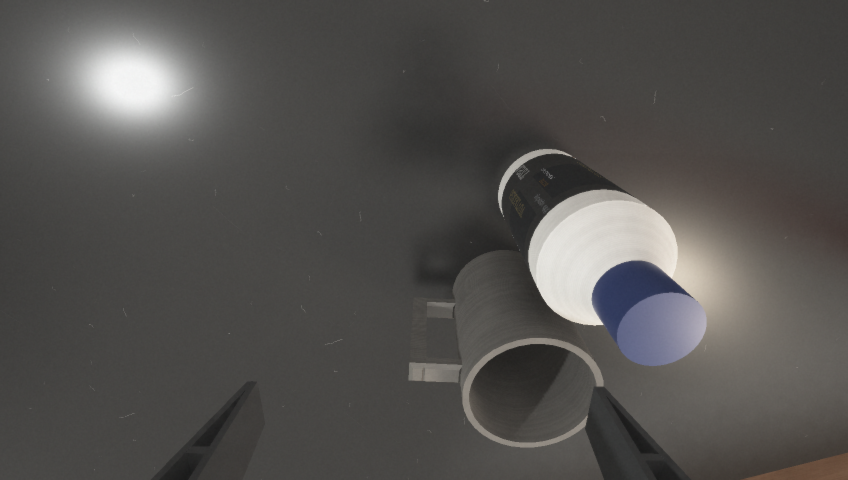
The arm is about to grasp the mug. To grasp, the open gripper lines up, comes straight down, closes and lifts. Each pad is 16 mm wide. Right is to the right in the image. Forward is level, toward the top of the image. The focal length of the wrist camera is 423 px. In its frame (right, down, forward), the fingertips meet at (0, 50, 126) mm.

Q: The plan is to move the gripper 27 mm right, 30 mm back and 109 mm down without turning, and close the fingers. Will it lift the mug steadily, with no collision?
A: No

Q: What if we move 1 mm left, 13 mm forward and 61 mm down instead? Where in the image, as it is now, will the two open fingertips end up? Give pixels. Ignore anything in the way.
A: (307, 271) and (541, 274)

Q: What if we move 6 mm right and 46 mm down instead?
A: (319, 317) and (564, 320)
